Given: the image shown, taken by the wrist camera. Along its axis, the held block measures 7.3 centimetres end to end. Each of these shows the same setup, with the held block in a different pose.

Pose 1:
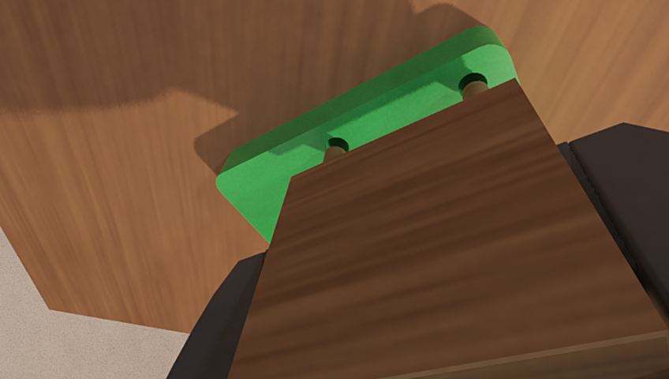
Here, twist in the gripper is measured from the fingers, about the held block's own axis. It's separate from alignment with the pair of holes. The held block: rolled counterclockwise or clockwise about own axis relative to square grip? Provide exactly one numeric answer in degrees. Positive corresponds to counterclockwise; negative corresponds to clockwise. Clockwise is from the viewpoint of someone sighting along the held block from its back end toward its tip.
0.0
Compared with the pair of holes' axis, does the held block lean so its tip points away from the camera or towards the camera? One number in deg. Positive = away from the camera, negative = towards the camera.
0.0
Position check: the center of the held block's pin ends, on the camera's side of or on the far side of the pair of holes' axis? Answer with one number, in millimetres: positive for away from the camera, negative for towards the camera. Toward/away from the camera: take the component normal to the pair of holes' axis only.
0.0
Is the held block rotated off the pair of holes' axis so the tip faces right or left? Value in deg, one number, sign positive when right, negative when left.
0.0
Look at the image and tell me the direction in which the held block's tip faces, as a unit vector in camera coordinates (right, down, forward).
[0.11, -0.63, 0.77]

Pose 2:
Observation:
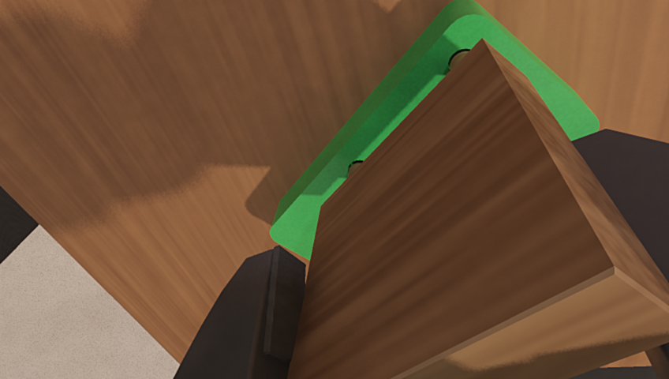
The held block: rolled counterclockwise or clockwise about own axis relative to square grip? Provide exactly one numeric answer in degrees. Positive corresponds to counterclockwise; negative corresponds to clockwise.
23.7
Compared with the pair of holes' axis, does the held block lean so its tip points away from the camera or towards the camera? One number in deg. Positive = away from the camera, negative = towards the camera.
0.1
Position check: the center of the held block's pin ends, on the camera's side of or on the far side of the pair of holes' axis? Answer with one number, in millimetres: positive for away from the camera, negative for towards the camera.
-0.1
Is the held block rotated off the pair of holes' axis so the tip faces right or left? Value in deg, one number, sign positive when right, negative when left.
-0.2
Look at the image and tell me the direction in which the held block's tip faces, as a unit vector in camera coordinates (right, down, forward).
[0.10, -0.63, 0.77]

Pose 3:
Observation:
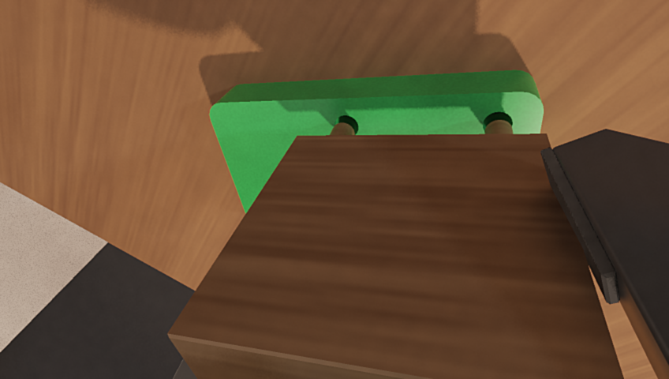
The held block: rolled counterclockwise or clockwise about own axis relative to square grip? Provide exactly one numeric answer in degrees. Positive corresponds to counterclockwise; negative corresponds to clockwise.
-22.4
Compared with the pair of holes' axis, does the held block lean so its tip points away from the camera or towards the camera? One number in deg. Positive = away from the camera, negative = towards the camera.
0.1
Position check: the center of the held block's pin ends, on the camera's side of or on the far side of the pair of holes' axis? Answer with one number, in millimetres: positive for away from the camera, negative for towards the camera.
0.0
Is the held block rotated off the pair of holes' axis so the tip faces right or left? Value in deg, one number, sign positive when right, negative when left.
0.0
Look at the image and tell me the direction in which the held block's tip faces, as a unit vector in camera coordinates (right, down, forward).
[0.25, -0.60, 0.76]

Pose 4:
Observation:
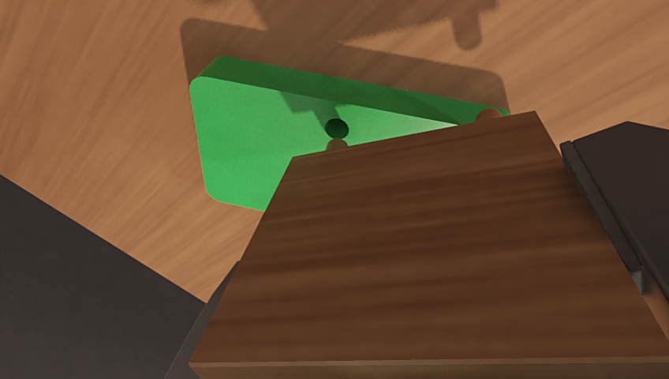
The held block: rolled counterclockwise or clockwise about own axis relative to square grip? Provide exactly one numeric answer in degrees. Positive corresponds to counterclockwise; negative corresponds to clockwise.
-13.4
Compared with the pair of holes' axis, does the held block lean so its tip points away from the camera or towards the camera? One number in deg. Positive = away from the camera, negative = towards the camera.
5.7
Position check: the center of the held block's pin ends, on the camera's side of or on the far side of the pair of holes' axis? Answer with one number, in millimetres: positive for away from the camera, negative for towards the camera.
-5.4
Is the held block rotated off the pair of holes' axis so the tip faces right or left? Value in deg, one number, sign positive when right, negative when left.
-1.2
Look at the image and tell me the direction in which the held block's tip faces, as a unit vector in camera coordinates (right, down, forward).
[0.17, -0.57, 0.80]

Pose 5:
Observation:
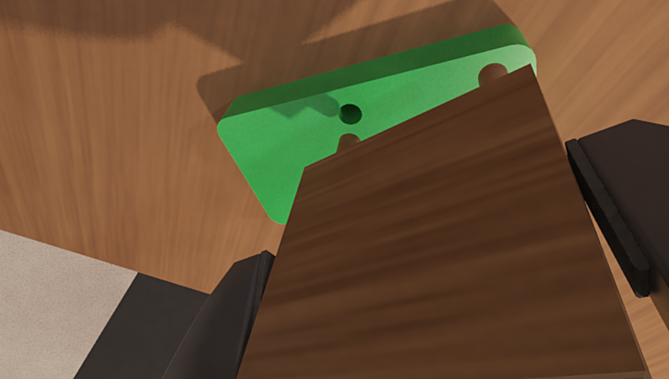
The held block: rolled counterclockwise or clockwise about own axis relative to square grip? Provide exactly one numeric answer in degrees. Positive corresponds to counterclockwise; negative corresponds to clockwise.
4.3
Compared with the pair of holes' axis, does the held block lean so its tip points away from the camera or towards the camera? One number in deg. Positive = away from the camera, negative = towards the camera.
-3.3
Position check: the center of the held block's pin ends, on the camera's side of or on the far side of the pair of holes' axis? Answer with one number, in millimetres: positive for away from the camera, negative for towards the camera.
-2.5
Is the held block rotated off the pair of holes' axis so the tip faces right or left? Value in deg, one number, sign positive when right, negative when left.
2.5
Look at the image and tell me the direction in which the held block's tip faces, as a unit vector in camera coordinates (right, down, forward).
[0.16, -0.71, 0.69]

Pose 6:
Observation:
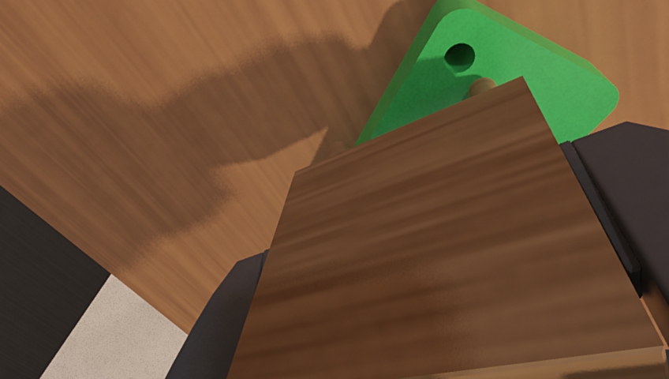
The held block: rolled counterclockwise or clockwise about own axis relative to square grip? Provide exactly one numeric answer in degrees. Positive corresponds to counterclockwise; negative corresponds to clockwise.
0.0
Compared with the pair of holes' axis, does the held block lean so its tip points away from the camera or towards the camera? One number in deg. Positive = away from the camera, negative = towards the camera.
-1.6
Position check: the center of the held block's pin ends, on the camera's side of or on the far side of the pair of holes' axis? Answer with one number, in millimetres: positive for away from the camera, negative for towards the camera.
-2.0
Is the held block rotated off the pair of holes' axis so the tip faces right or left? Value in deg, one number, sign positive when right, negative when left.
1.7
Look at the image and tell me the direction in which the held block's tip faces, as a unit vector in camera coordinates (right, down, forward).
[0.13, -0.65, 0.75]

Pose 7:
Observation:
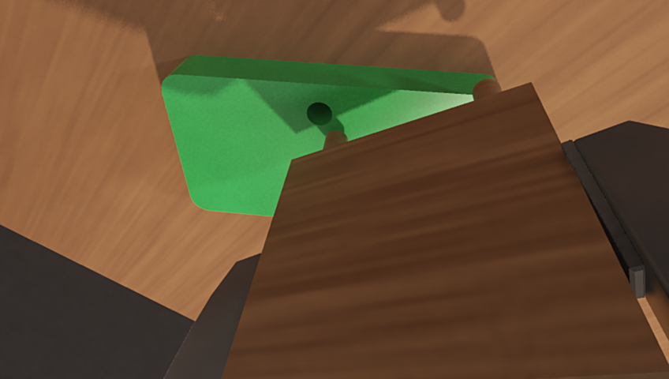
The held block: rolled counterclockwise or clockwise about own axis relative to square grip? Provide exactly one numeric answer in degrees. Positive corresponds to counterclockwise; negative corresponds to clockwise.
-5.3
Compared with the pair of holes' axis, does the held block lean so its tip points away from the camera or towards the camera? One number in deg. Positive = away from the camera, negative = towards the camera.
-4.2
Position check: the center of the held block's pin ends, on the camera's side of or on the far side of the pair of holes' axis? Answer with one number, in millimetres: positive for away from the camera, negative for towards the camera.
-2.4
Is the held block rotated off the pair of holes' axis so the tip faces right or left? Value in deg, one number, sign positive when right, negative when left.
1.6
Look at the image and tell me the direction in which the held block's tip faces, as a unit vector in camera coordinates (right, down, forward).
[0.12, -0.69, 0.72]

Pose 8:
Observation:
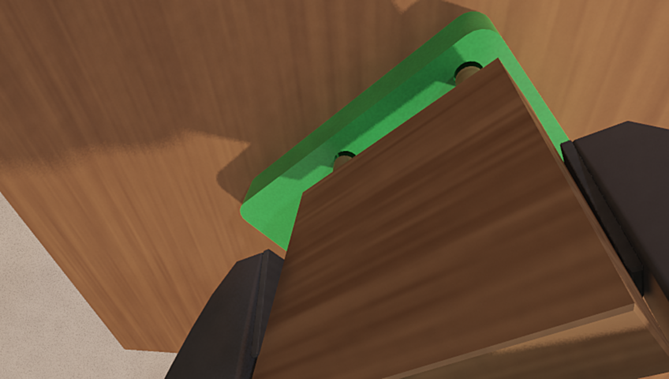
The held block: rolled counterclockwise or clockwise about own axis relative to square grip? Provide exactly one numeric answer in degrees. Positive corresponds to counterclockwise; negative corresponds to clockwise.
12.0
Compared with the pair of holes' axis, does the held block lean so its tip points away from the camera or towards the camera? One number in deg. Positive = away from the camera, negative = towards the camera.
-0.1
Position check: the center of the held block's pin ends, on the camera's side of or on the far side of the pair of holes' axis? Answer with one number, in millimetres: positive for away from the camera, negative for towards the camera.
0.2
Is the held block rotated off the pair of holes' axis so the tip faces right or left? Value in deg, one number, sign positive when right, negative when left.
0.2
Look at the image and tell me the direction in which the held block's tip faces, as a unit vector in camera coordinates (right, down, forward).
[0.11, -0.63, 0.77]
